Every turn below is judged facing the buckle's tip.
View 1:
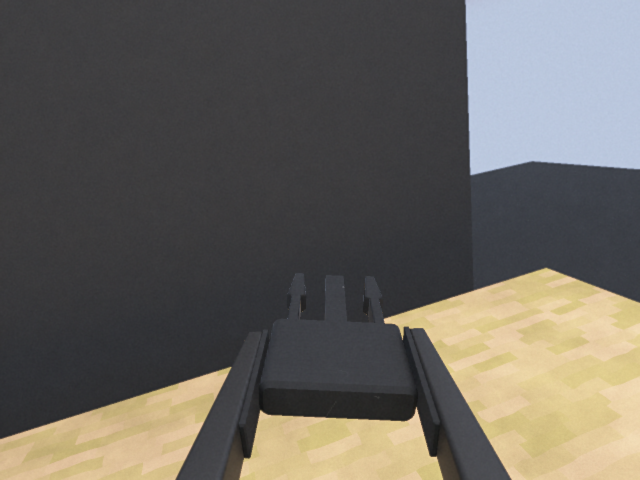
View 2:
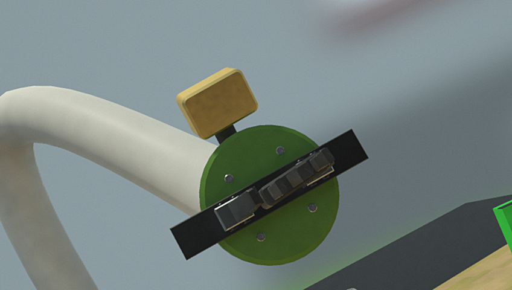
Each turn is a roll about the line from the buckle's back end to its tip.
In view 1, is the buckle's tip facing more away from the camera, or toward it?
away

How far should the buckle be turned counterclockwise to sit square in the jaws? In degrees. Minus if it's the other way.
-5

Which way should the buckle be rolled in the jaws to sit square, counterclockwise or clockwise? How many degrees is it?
5° clockwise
